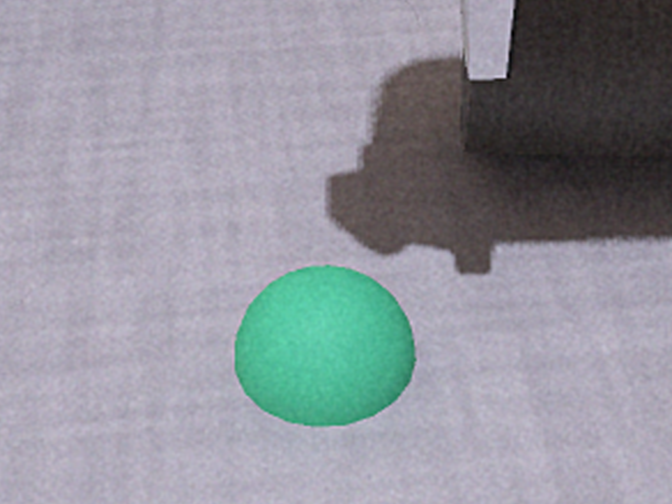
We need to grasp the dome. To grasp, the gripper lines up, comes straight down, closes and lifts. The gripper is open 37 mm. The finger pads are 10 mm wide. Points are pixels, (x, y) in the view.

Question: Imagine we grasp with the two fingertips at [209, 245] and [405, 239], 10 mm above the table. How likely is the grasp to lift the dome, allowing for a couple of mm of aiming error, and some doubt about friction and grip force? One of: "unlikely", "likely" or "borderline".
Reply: unlikely
